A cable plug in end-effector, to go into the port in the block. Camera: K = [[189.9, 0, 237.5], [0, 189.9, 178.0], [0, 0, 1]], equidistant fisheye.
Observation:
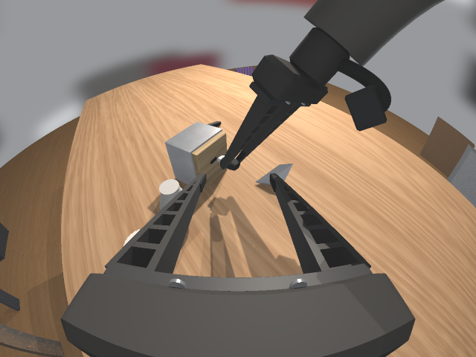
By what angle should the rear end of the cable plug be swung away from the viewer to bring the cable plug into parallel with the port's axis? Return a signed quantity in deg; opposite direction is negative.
-4
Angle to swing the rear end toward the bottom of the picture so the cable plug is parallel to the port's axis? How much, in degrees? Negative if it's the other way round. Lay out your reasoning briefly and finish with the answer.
Tip at (220, 158)
20 mm back along its center line: (232, 164)
If it were straight, that would be at (232, 163)
The difference has a component of 1.0 px toward the bottom of the picture
At about 0.78 px/mm, that's 1.0 / 0.78 = 1.3 mm
Its rear end leans asin(1.3 / 20) = 4° that way, so its tip points toward the top of the picture
Final answer: -4
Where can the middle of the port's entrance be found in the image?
(213, 160)
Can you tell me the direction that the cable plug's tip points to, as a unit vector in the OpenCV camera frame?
[-0.84, -0.43, 0.32]
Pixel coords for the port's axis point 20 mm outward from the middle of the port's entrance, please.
(225, 165)
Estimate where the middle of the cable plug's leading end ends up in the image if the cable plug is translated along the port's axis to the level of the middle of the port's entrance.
(214, 155)
